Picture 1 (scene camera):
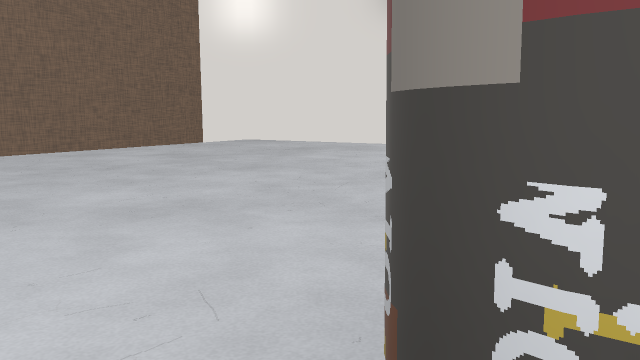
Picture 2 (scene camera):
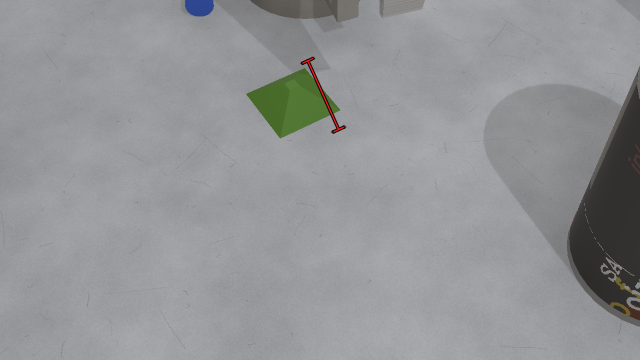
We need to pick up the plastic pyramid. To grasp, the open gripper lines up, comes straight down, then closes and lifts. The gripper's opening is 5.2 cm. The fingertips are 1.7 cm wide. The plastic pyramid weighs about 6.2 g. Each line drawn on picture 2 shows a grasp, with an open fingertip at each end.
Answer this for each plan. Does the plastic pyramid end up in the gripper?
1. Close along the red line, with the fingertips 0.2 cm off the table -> No.
